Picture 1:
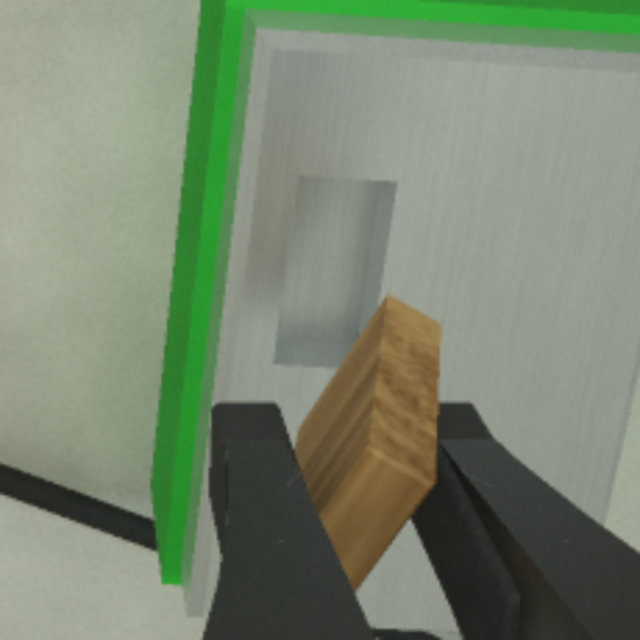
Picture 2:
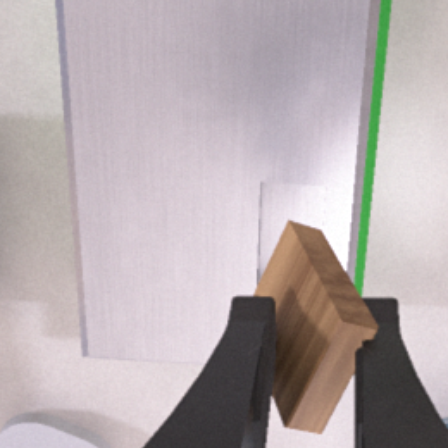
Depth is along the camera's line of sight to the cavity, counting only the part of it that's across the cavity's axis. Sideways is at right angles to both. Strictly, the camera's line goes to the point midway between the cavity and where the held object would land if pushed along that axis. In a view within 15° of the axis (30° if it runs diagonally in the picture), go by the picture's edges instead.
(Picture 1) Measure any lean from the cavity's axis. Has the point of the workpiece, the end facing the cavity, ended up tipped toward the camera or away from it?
Away from it
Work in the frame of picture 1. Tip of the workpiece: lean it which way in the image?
Left
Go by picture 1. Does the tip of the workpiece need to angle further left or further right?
Further left
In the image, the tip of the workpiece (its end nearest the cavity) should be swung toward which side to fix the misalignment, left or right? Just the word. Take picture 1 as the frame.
left
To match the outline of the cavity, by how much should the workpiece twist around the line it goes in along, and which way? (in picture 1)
Anticlockwise, 21°.
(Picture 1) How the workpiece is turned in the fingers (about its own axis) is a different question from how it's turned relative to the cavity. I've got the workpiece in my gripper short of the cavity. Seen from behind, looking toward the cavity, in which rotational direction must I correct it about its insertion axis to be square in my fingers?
Counter-clockwise
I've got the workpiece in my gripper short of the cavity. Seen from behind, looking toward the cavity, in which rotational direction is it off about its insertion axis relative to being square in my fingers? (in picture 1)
Clockwise
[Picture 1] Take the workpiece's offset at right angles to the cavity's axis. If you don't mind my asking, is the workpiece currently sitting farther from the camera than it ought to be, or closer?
farther
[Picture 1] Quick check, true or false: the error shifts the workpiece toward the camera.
False
